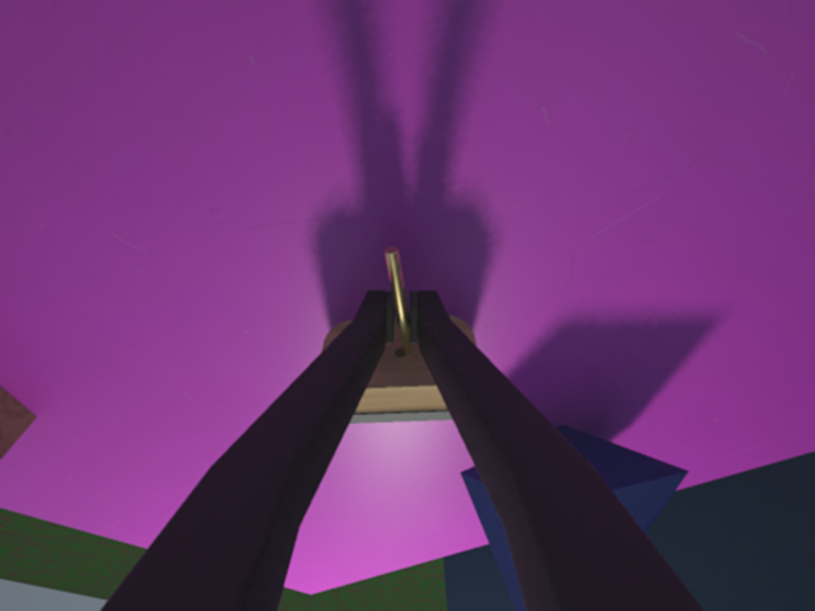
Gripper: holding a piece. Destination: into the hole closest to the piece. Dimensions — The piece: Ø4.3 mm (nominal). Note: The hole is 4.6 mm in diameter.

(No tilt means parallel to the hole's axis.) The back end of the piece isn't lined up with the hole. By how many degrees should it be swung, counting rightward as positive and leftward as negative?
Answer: +4°
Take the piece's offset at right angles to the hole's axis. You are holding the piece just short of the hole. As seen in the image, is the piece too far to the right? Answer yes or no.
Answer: Yes
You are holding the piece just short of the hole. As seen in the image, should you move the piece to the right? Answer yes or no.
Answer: No
